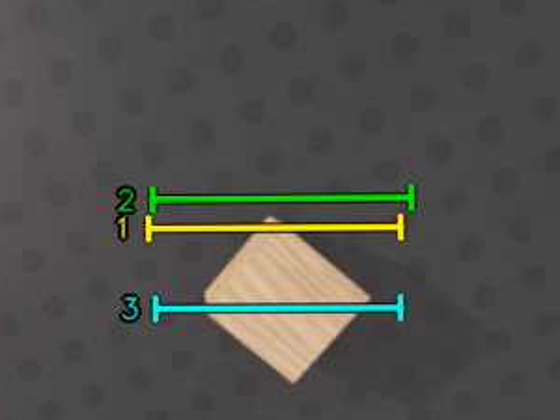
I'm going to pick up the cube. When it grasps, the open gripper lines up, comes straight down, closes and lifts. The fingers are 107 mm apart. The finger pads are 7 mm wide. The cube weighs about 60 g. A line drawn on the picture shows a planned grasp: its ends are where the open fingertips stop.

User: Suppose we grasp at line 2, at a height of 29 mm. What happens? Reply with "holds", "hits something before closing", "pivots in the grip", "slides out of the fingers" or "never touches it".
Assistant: never touches it
